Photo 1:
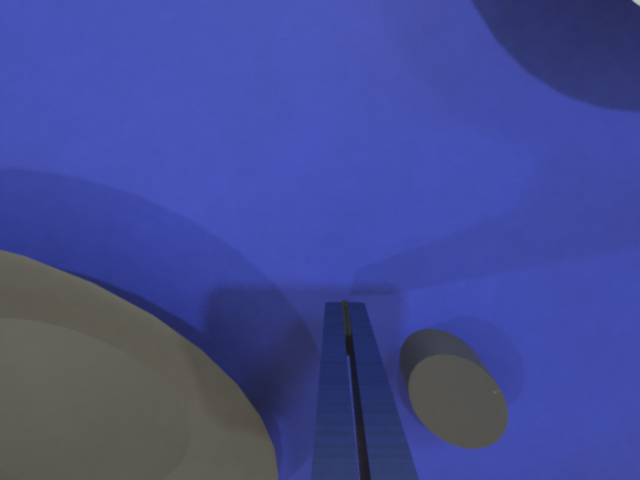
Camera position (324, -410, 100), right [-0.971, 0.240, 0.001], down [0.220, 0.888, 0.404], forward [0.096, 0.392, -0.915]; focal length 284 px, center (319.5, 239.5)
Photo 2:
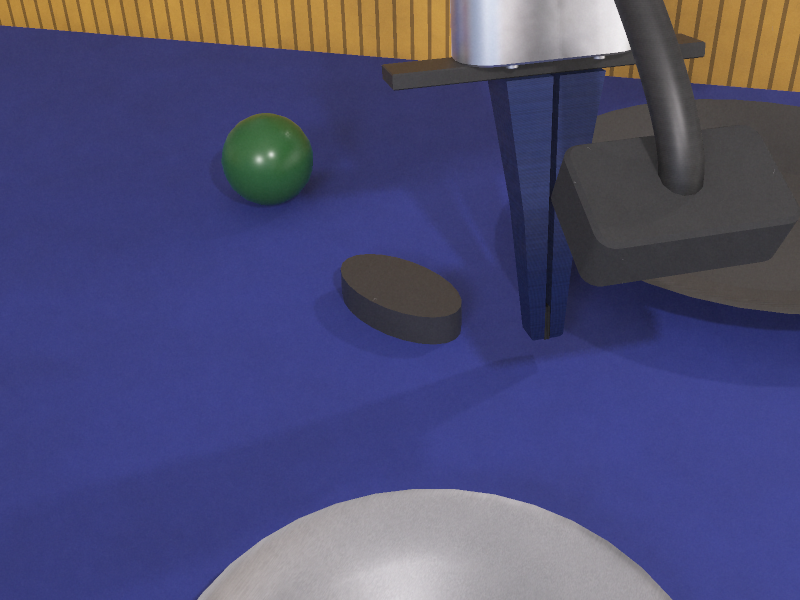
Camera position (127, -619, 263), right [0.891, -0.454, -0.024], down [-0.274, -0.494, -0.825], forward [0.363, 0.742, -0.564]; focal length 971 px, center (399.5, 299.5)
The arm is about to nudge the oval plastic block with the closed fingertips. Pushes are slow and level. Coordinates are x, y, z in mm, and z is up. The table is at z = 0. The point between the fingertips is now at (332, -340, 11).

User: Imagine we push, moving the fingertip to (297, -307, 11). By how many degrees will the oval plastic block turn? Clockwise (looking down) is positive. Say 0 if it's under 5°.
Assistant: 12

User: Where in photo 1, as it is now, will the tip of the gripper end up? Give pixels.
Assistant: (440, 356)

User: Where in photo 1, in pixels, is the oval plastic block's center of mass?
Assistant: (452, 391)

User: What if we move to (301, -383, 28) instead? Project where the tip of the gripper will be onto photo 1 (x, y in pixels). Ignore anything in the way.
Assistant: (429, 198)

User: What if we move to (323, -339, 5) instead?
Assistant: (363, 299)

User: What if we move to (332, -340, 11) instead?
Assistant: (343, 311)

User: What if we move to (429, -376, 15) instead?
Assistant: (57, 291)
